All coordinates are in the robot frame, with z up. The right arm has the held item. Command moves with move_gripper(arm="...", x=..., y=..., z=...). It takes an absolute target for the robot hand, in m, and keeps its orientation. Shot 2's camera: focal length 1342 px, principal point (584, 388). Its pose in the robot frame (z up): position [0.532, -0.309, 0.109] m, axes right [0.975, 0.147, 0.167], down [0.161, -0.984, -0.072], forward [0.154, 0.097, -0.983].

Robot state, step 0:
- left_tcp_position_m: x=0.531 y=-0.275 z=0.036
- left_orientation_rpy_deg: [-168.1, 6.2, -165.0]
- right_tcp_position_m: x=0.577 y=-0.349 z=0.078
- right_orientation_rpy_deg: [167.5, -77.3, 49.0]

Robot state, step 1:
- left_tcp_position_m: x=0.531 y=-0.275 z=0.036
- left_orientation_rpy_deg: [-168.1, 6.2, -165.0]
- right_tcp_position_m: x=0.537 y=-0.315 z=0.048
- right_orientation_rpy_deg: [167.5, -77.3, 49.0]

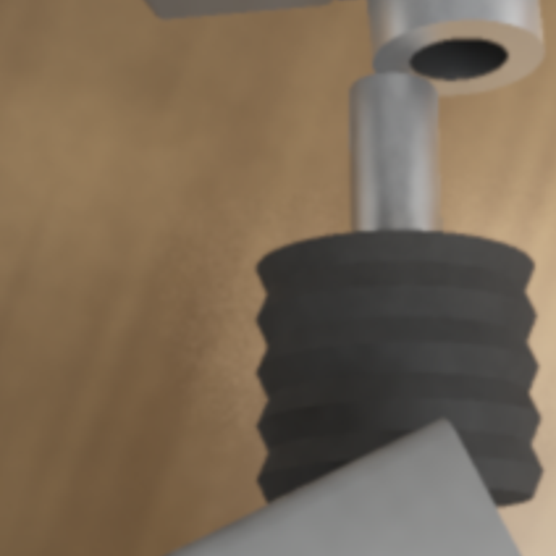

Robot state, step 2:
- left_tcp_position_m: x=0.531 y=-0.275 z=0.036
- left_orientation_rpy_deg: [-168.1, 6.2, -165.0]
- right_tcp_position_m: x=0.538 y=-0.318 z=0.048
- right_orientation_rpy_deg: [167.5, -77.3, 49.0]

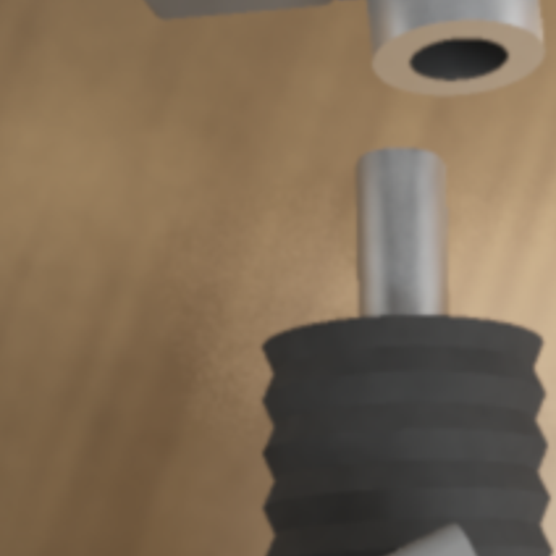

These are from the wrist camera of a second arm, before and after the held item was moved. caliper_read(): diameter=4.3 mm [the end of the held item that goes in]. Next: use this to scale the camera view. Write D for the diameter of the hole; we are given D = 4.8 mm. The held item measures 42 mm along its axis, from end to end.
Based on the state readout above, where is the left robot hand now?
x=0.531 y=-0.275 z=0.036
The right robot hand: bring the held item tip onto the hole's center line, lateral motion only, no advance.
move_gripper(arm="right", x=0.541, y=-0.317, z=0.049)
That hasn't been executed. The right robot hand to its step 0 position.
move_gripper(arm="right", x=0.577, y=-0.349, z=0.078)
